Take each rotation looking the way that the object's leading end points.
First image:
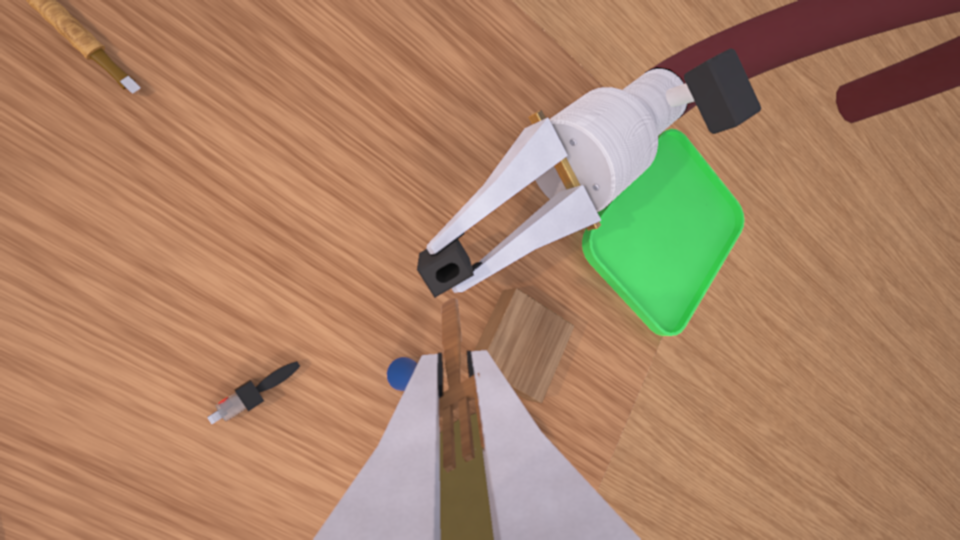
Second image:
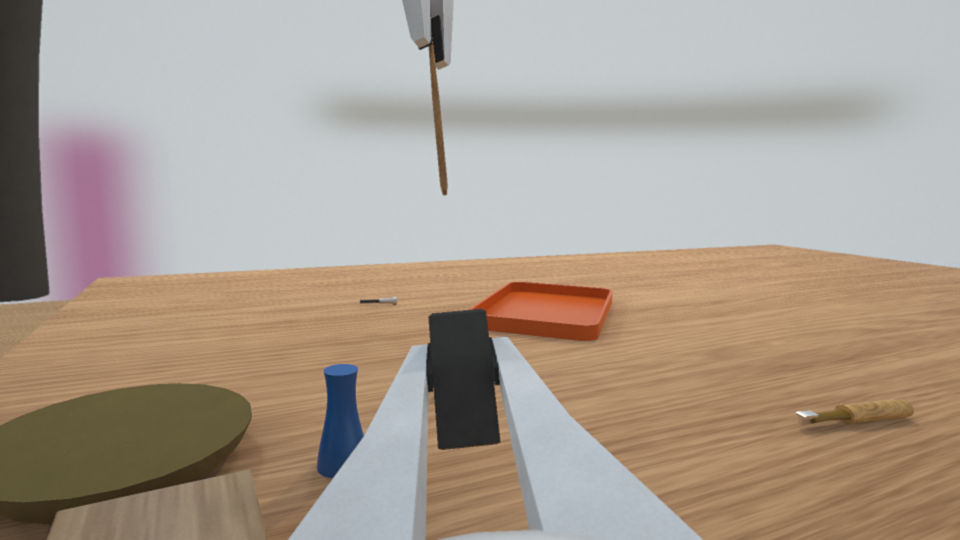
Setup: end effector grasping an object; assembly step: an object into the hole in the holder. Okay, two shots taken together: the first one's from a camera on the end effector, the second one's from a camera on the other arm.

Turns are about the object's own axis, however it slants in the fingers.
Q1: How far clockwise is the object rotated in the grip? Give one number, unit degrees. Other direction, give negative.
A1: -27

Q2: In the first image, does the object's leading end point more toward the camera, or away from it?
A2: Away

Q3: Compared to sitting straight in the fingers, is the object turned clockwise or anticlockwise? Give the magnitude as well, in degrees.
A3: 27° anticlockwise
